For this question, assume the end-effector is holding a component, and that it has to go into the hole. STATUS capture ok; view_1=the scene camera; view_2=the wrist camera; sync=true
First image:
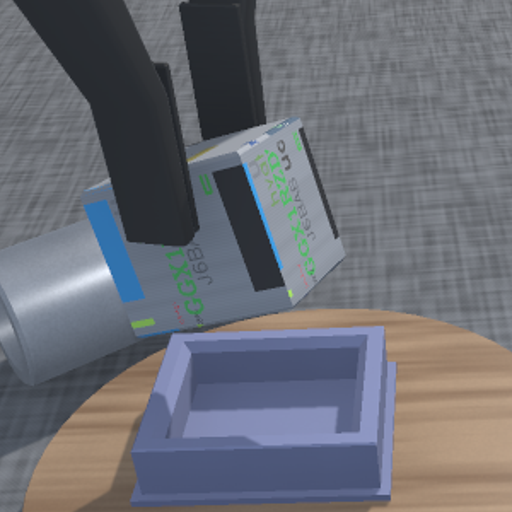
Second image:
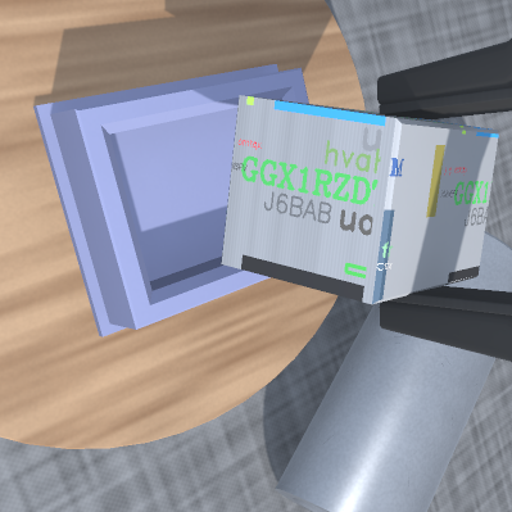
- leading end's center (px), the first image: (244, 298)
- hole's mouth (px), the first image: (265, 383)
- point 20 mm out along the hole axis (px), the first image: (252, 306)
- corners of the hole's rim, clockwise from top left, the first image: (190, 346), (358, 339), (350, 426), (162, 432)
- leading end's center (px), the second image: (296, 179)
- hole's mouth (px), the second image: (226, 188)
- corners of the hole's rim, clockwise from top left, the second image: (114, 133), (287, 97), (318, 233), (157, 291)
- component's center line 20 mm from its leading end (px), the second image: (388, 197)
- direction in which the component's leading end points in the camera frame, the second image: [-0.88, -0.18, 0.44]
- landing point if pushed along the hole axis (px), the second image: (230, 182)
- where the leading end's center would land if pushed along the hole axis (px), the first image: (259, 386)
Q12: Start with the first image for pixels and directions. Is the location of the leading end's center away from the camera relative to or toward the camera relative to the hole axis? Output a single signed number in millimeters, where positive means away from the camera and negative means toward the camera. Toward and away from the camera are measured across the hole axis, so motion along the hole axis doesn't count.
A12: -0.7
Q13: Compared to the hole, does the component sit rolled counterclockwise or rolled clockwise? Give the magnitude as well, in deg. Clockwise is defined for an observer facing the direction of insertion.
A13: 15° clockwise
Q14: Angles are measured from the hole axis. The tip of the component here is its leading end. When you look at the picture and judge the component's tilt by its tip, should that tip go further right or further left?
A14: The tip should go further left.
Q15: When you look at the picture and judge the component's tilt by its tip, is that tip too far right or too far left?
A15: The tip is too far right.
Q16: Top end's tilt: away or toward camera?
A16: away
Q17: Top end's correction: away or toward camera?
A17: toward
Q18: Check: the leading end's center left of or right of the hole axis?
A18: left
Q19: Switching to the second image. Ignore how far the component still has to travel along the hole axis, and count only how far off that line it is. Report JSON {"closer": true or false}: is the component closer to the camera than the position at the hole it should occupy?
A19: {"closer": false}
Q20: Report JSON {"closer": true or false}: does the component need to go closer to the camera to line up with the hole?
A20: {"closer": true}
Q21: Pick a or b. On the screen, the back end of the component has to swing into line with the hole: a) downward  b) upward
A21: b
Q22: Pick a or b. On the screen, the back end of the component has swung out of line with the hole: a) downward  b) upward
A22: a
